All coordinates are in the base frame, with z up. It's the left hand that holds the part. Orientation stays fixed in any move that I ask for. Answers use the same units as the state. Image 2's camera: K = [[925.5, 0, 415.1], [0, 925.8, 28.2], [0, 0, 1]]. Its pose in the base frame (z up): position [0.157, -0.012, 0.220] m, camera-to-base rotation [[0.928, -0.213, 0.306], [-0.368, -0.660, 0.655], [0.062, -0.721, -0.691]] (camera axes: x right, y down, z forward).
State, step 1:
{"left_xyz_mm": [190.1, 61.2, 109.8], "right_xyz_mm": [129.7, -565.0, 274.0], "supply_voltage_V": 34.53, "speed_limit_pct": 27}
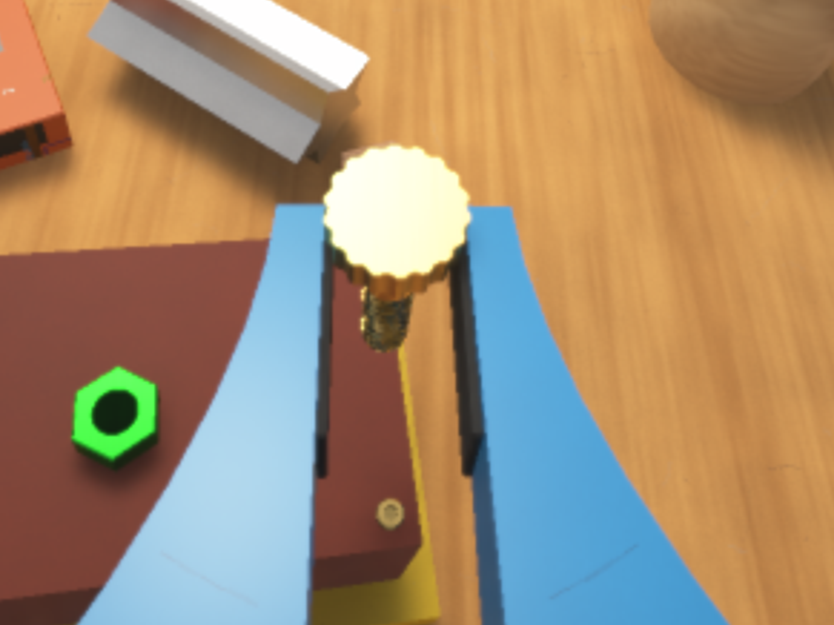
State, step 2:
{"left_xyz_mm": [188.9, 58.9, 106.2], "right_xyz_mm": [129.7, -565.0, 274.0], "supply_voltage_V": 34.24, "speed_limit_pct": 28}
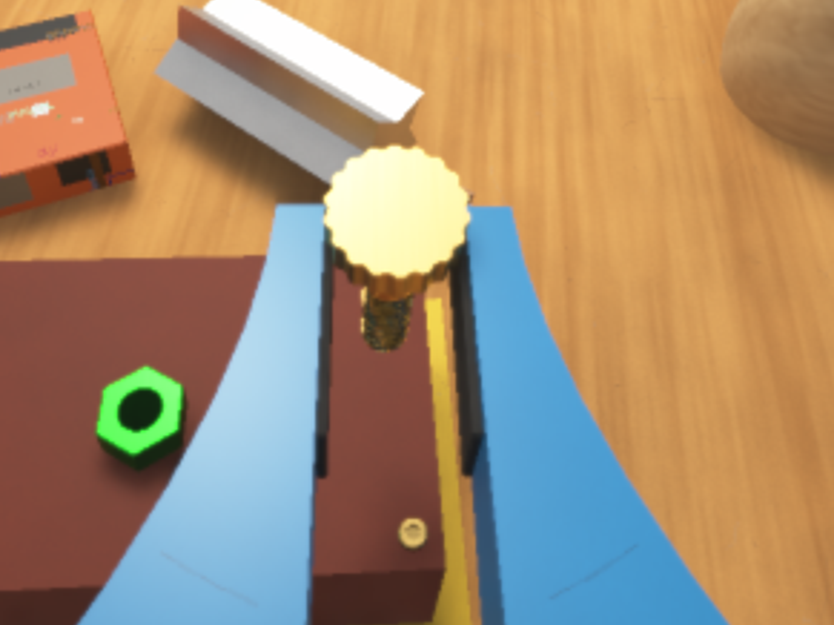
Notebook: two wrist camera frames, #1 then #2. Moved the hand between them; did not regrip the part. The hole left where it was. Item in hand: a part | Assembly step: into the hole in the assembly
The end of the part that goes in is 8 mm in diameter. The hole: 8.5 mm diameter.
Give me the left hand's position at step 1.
[190.1, 61.2, 109.8]

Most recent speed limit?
28%

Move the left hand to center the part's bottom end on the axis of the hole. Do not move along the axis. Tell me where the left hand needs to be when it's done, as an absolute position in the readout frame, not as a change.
[147.1, 71.9, 106.2]
